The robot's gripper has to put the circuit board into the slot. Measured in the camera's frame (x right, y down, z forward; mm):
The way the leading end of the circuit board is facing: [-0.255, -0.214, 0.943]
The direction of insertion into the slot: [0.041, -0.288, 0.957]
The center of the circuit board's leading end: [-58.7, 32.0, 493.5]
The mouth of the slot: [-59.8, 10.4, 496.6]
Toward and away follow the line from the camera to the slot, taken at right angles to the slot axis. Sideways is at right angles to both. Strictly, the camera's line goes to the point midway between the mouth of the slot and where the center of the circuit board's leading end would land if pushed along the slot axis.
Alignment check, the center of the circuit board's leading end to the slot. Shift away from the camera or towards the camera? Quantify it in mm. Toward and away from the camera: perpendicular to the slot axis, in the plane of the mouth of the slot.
Towards, 17.2 mm
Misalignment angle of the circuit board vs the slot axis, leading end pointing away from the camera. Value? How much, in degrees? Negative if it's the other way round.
11.1
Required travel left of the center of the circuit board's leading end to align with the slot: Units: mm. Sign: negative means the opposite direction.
9.9
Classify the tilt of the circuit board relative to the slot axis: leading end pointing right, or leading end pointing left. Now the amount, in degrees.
Left, 13.6 degrees
